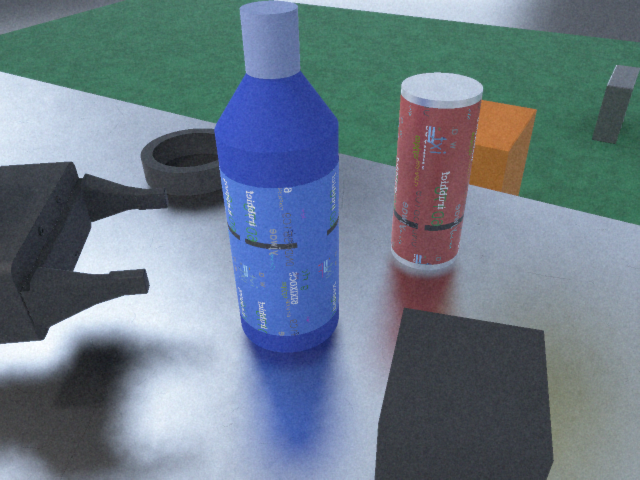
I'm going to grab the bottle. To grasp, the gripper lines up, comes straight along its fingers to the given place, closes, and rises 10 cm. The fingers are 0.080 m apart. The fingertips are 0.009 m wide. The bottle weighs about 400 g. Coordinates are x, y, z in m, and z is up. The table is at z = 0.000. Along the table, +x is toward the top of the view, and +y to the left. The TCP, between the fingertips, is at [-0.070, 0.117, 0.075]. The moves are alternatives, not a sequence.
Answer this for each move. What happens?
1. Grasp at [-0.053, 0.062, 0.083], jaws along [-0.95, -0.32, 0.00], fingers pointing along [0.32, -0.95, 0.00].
A finger hits the bottle on the way in.
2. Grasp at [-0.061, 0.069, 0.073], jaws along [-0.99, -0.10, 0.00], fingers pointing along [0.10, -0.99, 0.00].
It slips out as the fingers close.
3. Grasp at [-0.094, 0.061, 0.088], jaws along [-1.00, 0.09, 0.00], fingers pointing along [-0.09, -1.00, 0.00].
A finger hits the bottle on the way in.
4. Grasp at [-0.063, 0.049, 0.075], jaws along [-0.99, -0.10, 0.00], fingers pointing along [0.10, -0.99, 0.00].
It's held firmly, and lifts cleanly.
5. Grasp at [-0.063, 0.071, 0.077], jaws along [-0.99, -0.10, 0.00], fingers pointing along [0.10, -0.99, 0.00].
A finger catches its edge, and pushes it aside.
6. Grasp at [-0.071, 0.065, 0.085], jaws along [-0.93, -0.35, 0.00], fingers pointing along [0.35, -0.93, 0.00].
It slips out as the fingers close.
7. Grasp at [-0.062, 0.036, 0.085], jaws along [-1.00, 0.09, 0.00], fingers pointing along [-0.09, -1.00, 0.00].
It's held firmly, and lifts cleanly.
